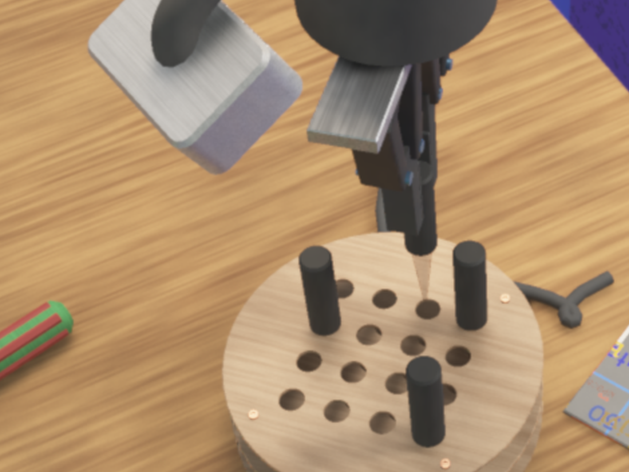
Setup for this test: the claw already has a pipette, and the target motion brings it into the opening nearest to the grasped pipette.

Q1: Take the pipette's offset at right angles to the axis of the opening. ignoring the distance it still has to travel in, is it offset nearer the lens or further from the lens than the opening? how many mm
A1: further from the lens, 5 mm
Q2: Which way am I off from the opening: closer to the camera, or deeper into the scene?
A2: Deeper into the scene.
